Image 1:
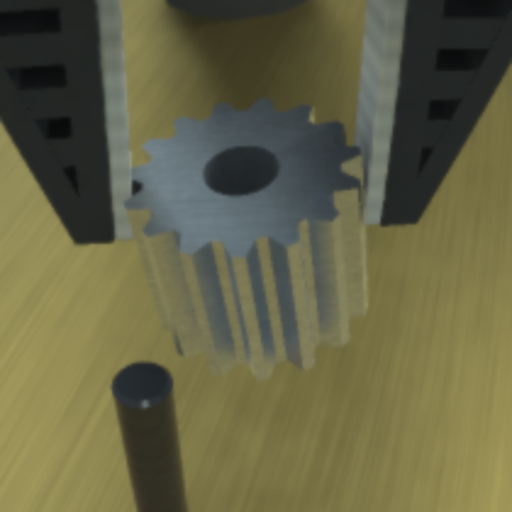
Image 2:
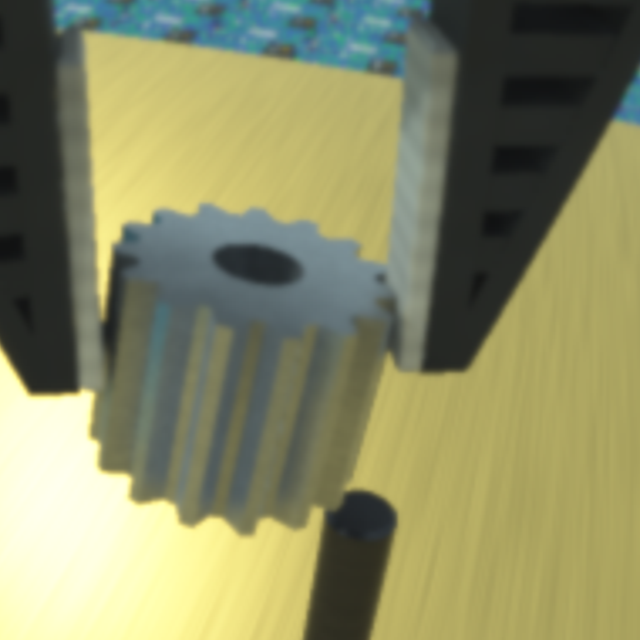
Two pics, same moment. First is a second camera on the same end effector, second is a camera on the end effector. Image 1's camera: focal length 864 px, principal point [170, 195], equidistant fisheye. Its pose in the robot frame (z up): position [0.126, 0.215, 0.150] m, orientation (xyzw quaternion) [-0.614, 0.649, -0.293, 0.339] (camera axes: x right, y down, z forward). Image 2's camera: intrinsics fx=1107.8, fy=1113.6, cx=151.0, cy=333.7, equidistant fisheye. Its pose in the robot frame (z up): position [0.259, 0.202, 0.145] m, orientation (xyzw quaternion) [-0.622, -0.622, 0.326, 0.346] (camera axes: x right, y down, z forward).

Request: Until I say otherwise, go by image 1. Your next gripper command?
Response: Tilt the held piece's upper end 7° right and 4° farther from the camera, pivoting on its bottom. Shift the held piece 13.5 mm left and 2.4 mm closer to the camera. Then push it straight on.
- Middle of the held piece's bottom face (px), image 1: [263, 294]
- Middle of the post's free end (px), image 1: [141, 380]
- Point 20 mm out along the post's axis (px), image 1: [119, 238]
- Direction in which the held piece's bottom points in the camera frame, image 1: [0.19, 0.74, 0.64]
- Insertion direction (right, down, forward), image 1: [0.08, 0.80, 0.60]
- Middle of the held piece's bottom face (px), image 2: [220, 449]
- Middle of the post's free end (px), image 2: [362, 510]
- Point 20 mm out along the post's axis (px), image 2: [396, 320]
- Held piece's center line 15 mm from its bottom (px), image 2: [254, 284]
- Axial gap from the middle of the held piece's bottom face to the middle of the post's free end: 9.1 mm
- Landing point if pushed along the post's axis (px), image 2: [214, 531]
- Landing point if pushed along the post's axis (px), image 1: [263, 354]
